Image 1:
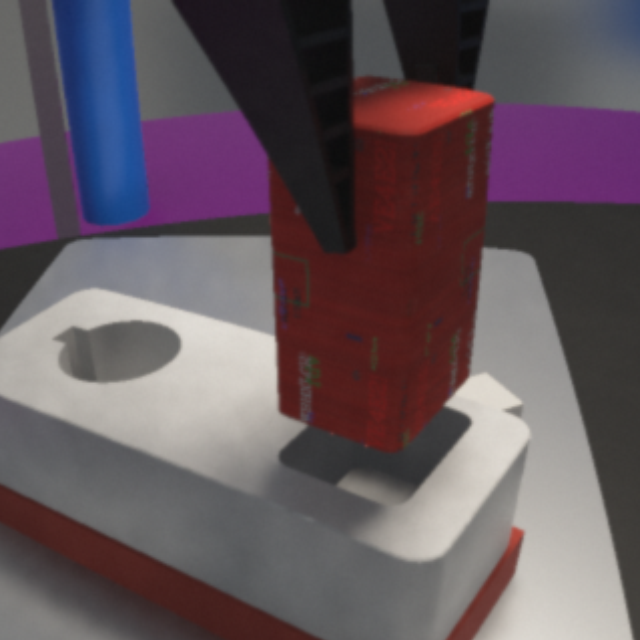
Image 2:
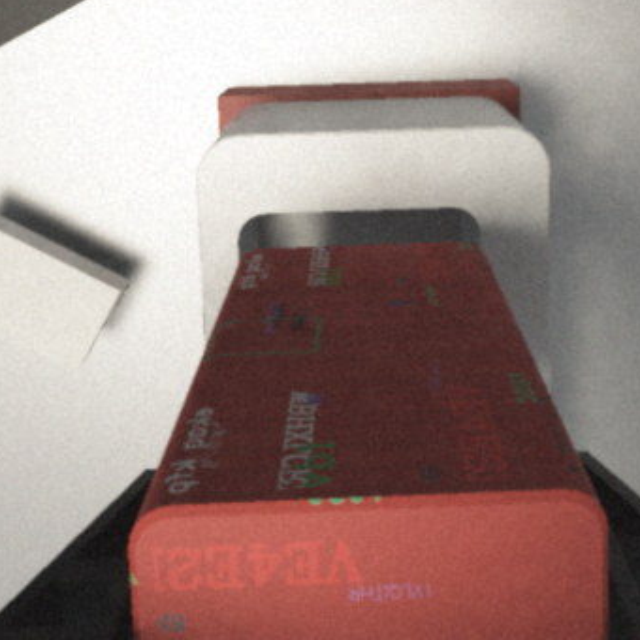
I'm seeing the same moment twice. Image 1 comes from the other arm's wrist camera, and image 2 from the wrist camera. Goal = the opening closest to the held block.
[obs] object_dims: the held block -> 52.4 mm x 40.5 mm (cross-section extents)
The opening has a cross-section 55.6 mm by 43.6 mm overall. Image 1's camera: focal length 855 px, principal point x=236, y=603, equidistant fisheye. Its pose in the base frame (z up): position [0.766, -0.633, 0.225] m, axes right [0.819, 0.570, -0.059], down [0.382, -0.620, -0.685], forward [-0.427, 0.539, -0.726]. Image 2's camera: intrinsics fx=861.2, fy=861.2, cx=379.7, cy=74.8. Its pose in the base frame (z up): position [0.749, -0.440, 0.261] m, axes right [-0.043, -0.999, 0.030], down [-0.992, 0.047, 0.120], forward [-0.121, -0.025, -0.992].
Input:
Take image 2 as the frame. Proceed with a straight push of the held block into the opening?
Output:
Yes. It's lined up and straight, so slide it straight in.
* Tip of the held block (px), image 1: x=377, y=392
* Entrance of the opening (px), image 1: x=378, y=437
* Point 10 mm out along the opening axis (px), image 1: x=380, y=410
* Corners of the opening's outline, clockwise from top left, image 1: x=269, y=460, x=361, y=377, x=478, y=417, x=399, y=511
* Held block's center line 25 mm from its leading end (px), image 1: x=380, y=318
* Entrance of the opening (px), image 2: x=361, y=302
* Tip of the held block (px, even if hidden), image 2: x=364, y=336
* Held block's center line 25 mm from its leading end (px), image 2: x=366, y=393
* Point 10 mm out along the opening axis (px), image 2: x=361, y=319
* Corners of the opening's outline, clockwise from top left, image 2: x=236, y=214, x=480, y=206, x=482, y=387, x=244, y=396
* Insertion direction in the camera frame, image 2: [-0.03, -0.12, 0.99]
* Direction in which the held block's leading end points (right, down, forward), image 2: [-0.03, -0.12, 0.99]
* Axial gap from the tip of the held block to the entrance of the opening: 16 mm
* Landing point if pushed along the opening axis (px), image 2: x=363, y=306
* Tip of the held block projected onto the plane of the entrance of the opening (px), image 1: x=375, y=436
